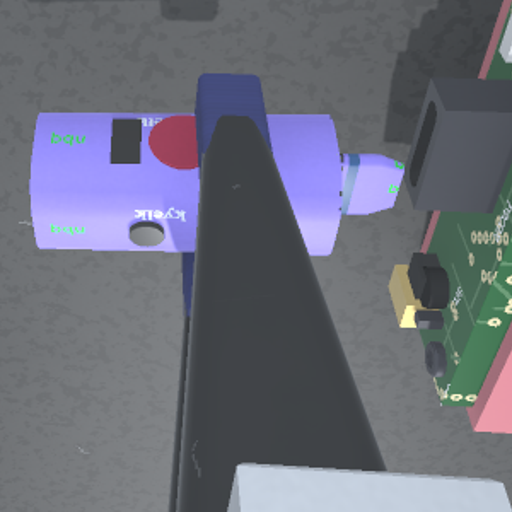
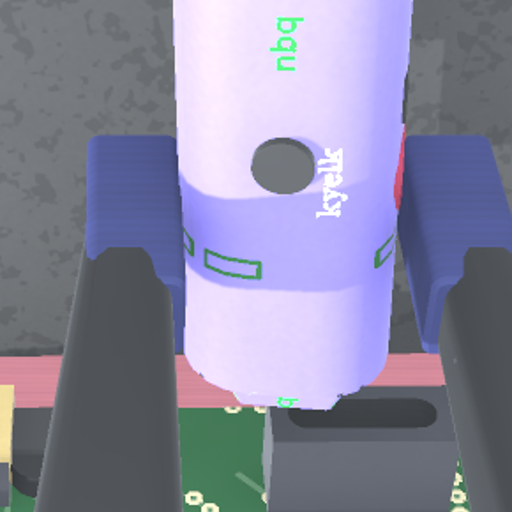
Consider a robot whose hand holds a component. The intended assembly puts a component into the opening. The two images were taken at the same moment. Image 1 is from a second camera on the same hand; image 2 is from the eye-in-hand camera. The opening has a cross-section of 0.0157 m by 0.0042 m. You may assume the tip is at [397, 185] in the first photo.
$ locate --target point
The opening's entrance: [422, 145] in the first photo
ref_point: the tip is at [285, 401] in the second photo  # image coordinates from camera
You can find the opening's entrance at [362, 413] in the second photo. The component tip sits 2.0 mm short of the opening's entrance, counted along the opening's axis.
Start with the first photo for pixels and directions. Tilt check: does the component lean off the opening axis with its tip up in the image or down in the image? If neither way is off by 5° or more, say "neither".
neither
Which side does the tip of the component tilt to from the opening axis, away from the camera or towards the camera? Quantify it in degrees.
2° towards
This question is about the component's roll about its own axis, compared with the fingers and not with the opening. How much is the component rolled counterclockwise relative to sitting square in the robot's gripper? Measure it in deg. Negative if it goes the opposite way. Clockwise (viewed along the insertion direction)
-9
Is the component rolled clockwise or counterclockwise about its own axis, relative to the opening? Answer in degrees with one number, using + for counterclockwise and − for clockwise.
-9
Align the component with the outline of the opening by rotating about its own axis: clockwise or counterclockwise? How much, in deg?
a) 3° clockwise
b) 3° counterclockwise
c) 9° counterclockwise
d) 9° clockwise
c
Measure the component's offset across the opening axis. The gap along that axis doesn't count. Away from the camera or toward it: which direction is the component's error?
Away from the camera.
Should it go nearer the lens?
Yes
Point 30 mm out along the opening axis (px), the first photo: [221, 138]
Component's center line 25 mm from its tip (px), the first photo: [235, 183]
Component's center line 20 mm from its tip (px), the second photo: [288, 256]
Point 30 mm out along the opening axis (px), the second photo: [389, 192]
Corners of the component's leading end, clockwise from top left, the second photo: [239, 392], [332, 399], [331, 410], [238, 403]
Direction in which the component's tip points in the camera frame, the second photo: [0.05, 0.79, 0.61]
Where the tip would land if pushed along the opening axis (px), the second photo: [284, 414]
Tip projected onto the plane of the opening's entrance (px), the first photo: [410, 186]
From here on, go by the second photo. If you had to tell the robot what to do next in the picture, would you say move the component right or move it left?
I'd say move it right.
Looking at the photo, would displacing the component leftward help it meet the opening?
No
